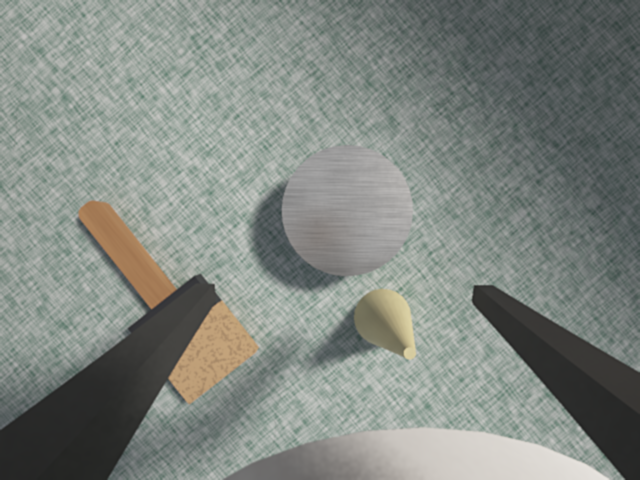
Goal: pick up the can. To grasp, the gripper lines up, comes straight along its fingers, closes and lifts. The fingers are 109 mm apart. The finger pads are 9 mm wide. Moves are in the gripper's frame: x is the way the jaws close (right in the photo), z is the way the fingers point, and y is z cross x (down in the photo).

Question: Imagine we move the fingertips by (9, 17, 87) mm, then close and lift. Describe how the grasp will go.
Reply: It slips out as the fingers close.
